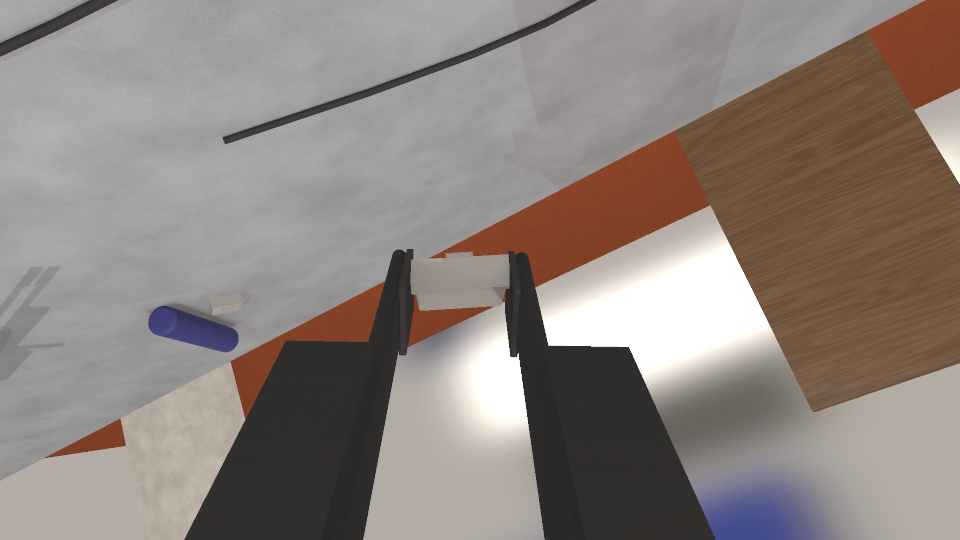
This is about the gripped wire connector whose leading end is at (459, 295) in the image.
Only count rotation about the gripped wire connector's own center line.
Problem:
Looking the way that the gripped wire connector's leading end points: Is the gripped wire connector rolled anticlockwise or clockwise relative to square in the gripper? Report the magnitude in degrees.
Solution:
5° anticlockwise
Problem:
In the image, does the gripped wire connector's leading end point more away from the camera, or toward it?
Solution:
away
